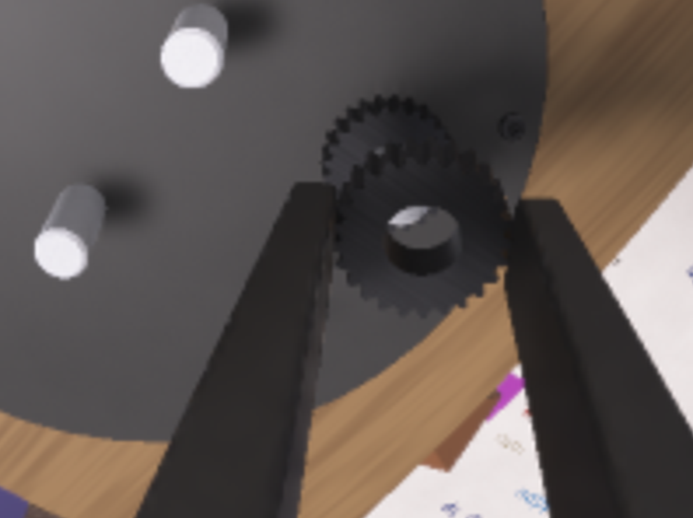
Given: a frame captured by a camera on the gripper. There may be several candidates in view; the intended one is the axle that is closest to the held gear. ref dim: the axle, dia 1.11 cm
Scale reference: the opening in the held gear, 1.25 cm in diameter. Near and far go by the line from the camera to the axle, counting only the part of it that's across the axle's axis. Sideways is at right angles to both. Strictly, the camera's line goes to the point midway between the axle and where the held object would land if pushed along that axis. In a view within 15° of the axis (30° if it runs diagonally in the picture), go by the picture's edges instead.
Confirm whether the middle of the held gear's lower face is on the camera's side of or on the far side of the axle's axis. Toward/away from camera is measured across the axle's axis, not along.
Camera's side
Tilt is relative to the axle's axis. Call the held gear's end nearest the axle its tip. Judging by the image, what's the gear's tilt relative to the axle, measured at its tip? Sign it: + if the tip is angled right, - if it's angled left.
9°
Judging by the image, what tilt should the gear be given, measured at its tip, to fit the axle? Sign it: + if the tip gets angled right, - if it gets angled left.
-9°
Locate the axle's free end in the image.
(403, 201)
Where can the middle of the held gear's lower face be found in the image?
(421, 215)
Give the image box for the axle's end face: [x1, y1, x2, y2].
[379, 179, 426, 222]
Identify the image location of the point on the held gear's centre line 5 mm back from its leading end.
(422, 229)
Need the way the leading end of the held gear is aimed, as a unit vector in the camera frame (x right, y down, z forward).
[0.03, -0.33, 0.94]
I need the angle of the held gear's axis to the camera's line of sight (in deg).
26 deg
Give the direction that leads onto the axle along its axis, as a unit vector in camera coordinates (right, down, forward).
[-0.13, -0.33, 0.93]
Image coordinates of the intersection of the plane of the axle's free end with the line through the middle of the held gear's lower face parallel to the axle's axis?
(402, 169)
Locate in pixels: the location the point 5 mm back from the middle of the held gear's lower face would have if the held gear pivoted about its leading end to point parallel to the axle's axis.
(427, 229)
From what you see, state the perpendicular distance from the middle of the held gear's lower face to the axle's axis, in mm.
7 mm
